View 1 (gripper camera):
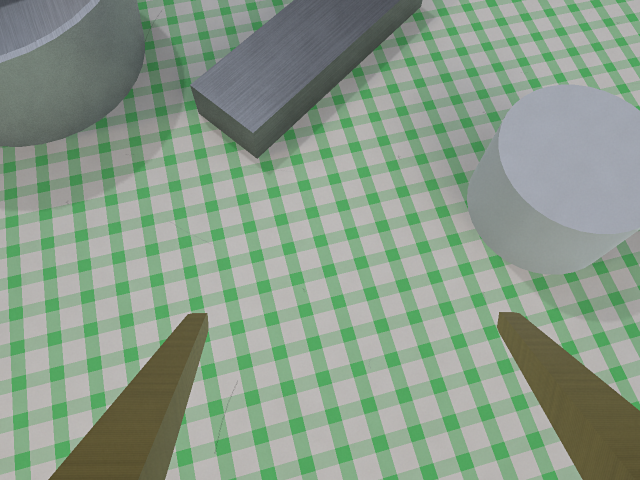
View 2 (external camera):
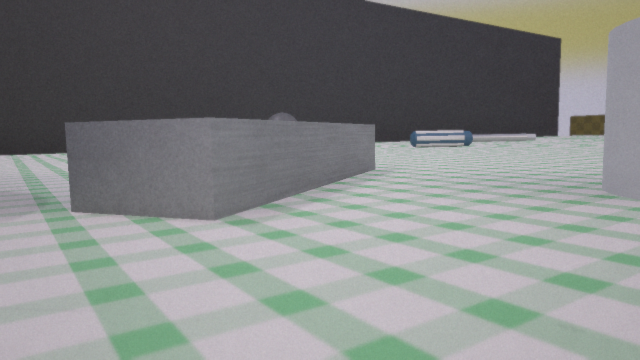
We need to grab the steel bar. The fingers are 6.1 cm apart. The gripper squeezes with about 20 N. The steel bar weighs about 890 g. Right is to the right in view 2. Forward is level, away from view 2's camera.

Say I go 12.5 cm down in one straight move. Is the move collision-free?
No
